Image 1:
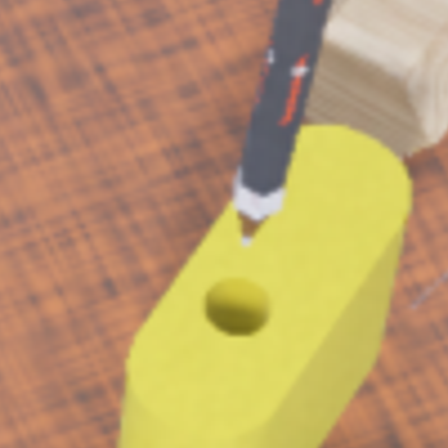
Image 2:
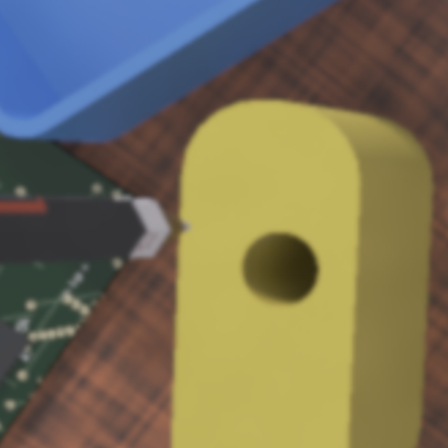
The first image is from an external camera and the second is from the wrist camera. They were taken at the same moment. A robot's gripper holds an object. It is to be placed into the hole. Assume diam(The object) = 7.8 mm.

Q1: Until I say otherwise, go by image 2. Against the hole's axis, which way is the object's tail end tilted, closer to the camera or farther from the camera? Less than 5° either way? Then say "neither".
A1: neither

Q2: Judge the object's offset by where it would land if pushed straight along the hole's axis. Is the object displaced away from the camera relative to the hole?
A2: Yes

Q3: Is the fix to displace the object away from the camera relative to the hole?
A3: No

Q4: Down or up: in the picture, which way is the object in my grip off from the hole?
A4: up

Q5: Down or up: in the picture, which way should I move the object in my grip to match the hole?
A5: down

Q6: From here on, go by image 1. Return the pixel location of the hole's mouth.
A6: (237, 307)

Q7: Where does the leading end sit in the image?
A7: (245, 243)

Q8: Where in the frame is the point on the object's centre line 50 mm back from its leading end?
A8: (287, 71)

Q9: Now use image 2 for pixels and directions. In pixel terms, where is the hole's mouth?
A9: (280, 269)

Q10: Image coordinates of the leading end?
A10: (187, 226)

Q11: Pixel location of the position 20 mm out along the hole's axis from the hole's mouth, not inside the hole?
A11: (234, 275)

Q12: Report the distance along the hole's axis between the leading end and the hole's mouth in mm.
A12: 30.8 mm

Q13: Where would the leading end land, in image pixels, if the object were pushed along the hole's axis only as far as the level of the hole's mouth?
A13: (264, 222)

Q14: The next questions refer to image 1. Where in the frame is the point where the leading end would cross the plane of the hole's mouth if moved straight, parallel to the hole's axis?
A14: (230, 345)

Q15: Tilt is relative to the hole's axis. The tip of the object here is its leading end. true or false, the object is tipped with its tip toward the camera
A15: false
